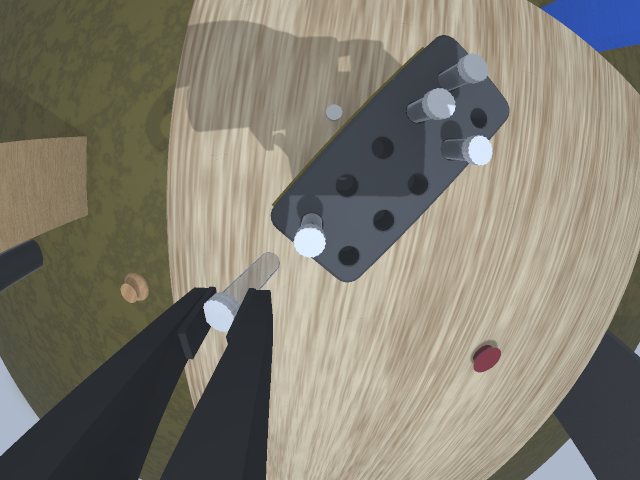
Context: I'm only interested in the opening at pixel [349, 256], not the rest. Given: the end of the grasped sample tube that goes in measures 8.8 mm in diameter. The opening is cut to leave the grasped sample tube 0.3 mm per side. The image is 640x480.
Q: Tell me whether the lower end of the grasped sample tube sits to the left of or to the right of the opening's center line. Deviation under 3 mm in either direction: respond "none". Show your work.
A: Tip at (270, 261), opening at (349, 256)
Gap along the axis ≈ 7.3 mm
Pushed straight in, it lands at (273, 254)
Its miss has a component of 75.8 px to the left
Scale that way ≈ 2.26 px/mm
Offset = 75.8 / 2.26 = 33.5 mm
Answer: Left
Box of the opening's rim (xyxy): [338, 246, 359, 266]
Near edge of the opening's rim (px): (350, 246)
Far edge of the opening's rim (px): (347, 266)
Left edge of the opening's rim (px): (338, 255)
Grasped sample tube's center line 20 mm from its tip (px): (251, 281)
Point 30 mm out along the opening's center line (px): (357, 288)
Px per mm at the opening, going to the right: 2.2
